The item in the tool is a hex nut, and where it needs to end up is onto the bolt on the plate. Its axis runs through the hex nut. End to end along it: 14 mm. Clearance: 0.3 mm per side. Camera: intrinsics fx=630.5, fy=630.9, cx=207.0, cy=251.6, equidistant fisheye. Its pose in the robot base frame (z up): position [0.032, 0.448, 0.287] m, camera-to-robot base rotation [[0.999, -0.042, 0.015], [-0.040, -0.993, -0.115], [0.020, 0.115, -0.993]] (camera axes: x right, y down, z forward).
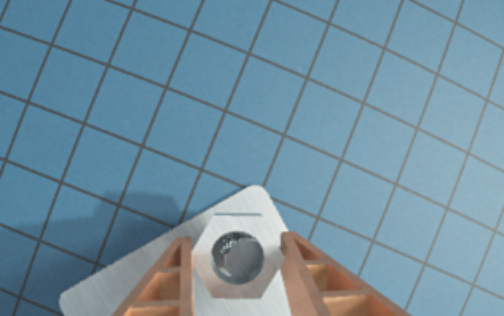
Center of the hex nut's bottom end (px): (237, 252)
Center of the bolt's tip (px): (248, 262)
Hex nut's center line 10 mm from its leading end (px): (237, 256)
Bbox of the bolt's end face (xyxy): [226, 240, 270, 283]
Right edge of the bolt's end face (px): (270, 261)
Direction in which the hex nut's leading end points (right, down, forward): [0.06, -0.13, 0.99]
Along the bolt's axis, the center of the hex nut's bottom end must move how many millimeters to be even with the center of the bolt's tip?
Unclear from nearly end-on: probably 0 to 7 mm. A side view would settle it.
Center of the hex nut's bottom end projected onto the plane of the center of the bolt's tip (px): (237, 251)
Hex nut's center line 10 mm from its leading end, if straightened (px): (239, 255)
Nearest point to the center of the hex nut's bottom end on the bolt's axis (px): (249, 262)
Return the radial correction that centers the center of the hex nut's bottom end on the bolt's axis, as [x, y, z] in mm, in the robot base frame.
[3.6, -3.6, 0.0]
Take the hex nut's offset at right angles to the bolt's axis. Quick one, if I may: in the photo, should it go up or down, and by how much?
Down, 3 mm
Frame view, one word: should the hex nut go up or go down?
down
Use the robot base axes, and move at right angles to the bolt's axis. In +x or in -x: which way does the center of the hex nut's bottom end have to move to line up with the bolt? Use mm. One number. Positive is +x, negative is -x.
+4
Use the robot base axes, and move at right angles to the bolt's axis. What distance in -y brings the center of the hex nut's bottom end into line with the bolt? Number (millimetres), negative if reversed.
+4
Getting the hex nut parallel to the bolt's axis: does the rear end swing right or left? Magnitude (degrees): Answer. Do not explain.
Right, 4°
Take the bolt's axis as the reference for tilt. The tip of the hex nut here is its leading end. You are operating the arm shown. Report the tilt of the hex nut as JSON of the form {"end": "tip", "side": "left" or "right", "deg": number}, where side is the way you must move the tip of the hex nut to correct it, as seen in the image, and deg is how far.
{"end": "tip", "side": "left", "deg": 4}
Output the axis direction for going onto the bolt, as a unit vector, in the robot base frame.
[0.00, 0.00, -1.00]
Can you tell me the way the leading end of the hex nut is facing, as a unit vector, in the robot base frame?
[0.08, 0.01, -1.00]
